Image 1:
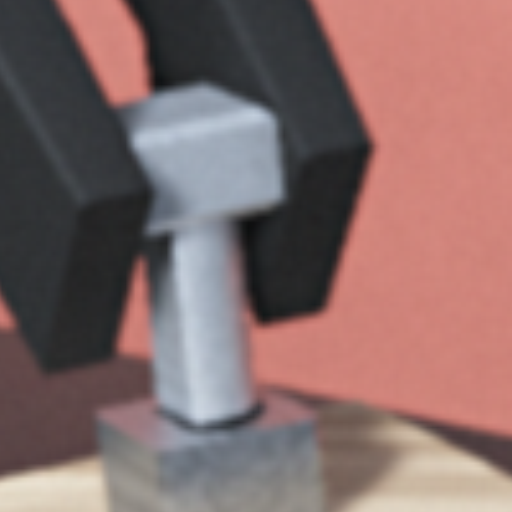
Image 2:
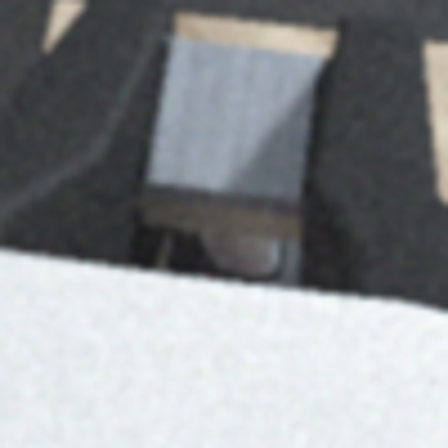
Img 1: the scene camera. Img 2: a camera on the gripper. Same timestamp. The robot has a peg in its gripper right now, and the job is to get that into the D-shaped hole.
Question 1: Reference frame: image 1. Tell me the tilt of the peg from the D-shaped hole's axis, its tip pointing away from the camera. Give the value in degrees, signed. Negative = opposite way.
0
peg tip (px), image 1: [204, 411]
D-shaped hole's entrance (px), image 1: [205, 414]
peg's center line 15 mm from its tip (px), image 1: [186, 248]
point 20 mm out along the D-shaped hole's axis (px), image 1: [182, 195]
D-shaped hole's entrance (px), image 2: [252, 228]
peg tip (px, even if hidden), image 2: [252, 230]
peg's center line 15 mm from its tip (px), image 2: [242, 176]
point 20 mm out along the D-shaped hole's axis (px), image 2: [239, 153]
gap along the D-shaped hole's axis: 0.2 mm
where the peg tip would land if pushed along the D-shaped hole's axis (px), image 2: [252, 230]
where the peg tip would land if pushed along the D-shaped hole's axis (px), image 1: [204, 413]

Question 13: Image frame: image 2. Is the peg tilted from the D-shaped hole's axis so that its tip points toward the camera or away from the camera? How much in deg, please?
0°
